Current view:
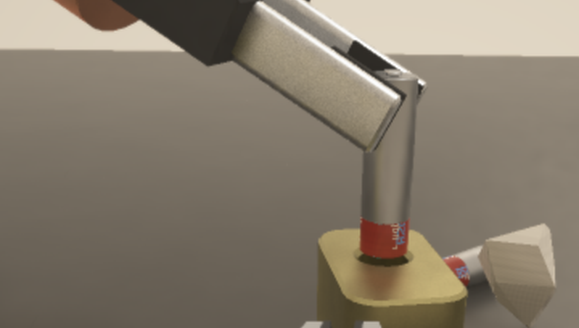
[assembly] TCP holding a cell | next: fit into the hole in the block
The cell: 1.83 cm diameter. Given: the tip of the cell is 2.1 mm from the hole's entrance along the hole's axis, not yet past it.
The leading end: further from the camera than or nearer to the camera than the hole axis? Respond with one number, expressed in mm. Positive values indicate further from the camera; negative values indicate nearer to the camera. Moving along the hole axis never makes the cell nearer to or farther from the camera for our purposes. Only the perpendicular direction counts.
-0.2

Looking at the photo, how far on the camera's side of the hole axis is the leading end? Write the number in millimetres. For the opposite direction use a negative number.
0.2
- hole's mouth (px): (383, 255)
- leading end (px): (383, 250)
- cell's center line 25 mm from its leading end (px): (386, 186)
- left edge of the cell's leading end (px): (359, 248)
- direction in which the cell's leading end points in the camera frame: [-0.05, 0.91, 0.40]
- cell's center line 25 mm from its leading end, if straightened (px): (386, 186)
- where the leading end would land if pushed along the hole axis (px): (383, 255)
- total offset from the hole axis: 0.2 mm
